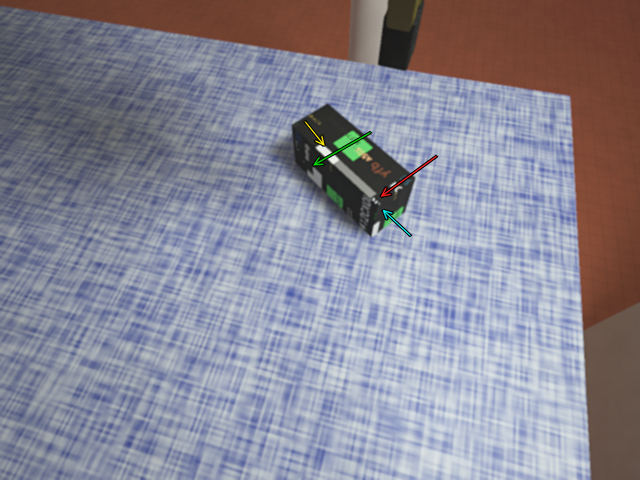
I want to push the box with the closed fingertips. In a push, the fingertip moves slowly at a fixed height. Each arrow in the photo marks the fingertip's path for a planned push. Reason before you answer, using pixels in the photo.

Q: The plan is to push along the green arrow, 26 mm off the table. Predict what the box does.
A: Center of mass: [349, 169]
Path: [370, 132] to [314, 164]
Looking along the push, its line passes 19 mm right of the center of mass.
Pushing on the right turns it counterclockwise.
Answer: It slides, and turns counterclockwise by about 45° (seen from above).
